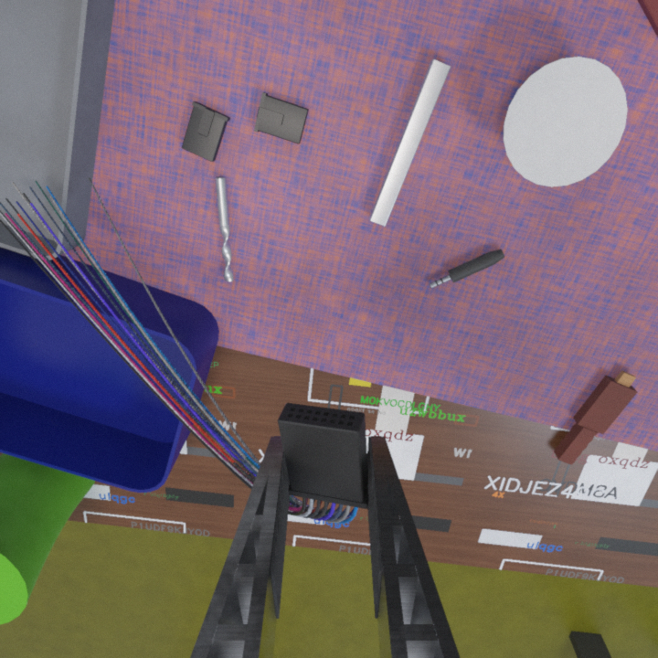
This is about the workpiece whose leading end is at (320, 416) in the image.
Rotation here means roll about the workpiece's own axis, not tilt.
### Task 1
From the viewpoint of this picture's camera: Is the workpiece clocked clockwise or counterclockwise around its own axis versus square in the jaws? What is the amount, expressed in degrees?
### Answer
clockwise, 15 degrees

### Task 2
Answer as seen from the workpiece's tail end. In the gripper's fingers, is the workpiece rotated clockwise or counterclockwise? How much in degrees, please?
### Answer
counterclockwise, 15 degrees
